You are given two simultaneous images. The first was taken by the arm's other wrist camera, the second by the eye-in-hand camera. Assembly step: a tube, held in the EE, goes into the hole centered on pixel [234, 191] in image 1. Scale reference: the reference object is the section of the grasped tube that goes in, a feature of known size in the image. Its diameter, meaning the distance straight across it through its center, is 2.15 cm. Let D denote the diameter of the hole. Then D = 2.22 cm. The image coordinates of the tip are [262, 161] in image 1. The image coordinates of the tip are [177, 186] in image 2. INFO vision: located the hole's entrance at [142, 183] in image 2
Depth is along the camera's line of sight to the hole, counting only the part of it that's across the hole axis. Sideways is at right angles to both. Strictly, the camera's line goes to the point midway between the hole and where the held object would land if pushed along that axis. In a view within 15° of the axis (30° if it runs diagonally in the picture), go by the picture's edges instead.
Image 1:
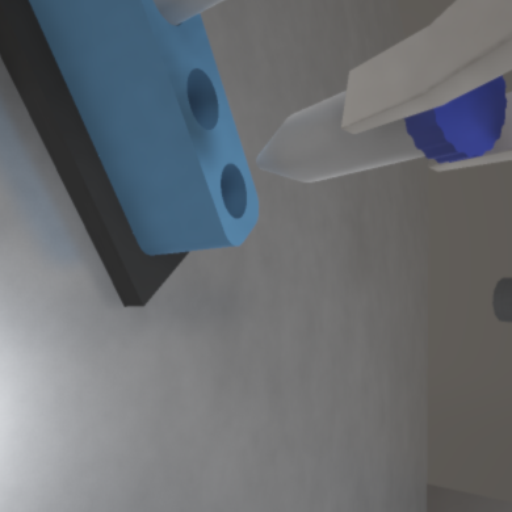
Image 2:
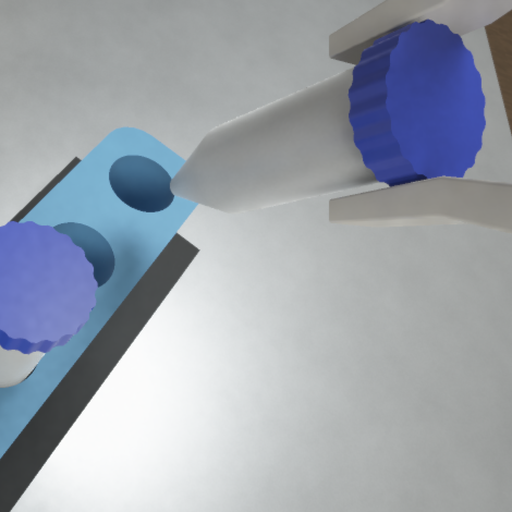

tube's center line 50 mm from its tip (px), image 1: [405, 114]
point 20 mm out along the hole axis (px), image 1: [284, 181]
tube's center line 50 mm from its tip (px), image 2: [356, 129]
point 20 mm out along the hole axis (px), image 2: [172, 138]
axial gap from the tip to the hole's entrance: 18.4 mm
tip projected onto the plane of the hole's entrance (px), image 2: [148, 224]
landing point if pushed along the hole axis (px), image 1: [215, 172]
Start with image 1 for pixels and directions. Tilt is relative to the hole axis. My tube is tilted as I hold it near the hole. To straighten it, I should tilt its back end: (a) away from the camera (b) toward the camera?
a
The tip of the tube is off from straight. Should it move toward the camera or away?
toward
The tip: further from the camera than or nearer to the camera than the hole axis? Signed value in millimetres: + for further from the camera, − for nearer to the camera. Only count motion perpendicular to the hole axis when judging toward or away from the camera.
-13.1
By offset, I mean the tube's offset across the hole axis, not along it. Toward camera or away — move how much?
13.1 mm away from the camera.
